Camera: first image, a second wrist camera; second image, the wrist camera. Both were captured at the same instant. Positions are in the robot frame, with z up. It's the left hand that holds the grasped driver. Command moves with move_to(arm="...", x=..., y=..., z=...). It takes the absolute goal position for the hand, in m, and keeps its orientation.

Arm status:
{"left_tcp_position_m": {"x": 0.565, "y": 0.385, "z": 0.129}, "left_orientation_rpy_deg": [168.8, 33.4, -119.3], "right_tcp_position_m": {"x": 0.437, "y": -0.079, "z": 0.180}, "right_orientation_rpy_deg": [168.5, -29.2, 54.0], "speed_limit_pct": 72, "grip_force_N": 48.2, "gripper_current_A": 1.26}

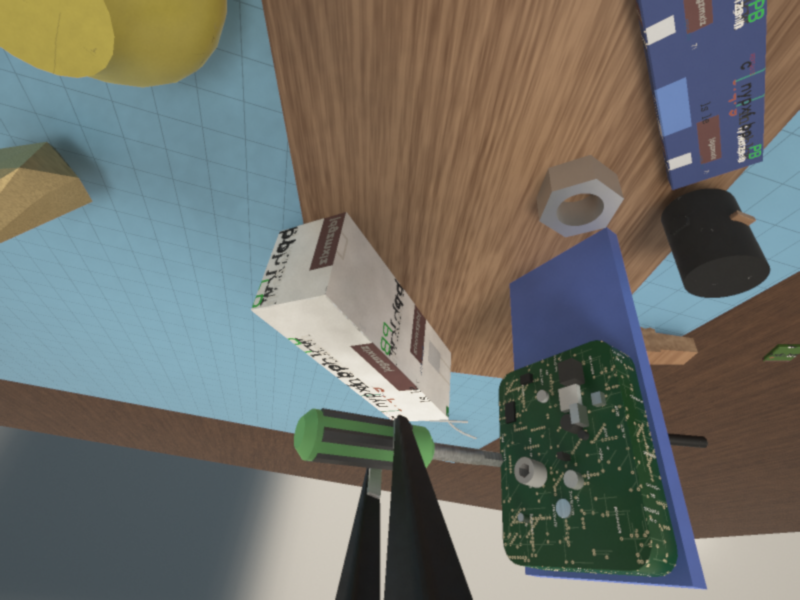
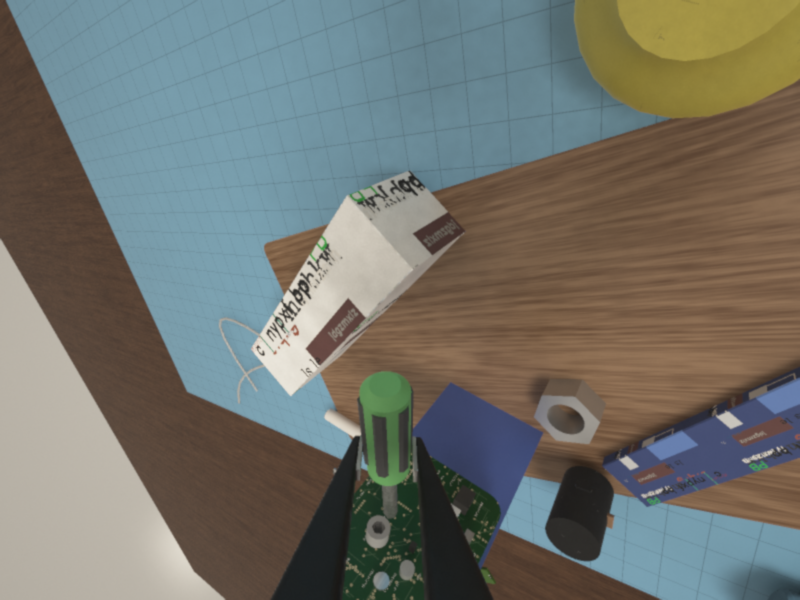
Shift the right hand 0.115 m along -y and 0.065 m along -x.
move_to(arm="right", x=0.372, y=-0.194, z=0.180)
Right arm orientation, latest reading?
[168.5, -29.2, 54.0]
